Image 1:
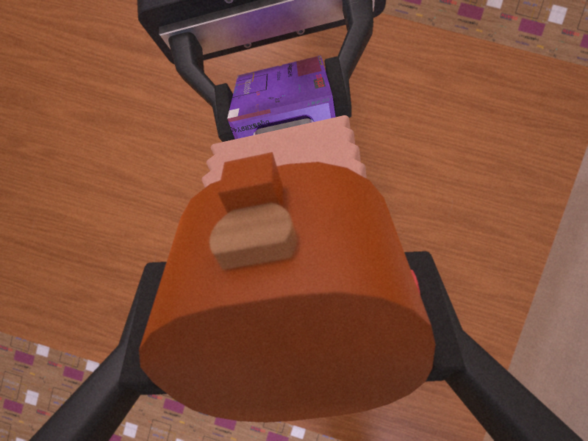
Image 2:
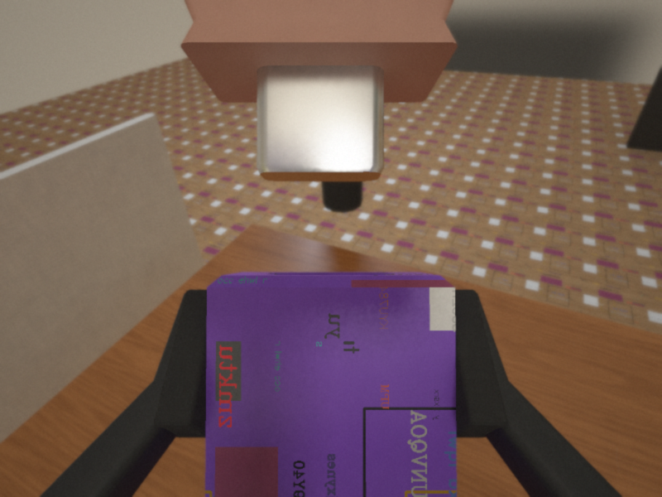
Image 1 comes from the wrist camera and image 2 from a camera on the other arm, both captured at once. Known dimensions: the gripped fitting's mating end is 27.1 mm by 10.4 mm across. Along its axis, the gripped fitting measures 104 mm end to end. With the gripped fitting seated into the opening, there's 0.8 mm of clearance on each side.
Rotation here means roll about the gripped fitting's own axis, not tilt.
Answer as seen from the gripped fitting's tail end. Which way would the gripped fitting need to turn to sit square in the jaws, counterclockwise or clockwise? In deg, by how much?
11° clockwise
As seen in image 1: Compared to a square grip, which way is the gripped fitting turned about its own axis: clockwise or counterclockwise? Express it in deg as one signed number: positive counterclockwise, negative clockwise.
11
